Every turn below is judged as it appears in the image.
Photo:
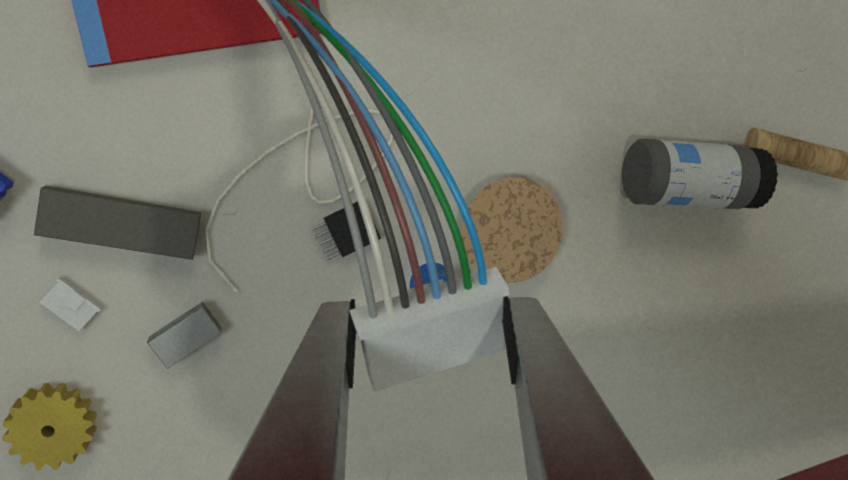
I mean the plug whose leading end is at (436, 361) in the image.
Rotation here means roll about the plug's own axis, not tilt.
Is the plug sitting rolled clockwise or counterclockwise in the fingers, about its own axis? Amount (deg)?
17 degrees counterclockwise
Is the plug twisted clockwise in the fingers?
No
